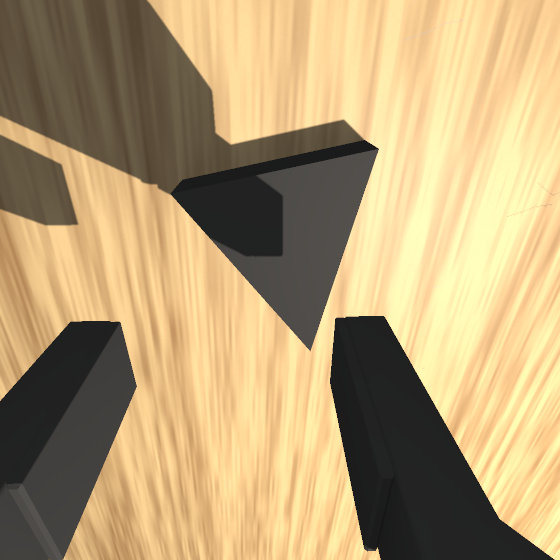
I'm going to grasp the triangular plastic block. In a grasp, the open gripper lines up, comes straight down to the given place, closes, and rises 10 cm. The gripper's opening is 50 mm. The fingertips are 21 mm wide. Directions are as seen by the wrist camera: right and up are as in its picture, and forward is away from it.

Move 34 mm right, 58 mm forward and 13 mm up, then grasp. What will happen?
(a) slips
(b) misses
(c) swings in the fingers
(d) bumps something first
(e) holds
d

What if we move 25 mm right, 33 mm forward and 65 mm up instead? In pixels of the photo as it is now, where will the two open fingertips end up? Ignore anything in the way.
(244, 141) and (393, 141)

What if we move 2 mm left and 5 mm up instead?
(122, 333) and (325, 330)
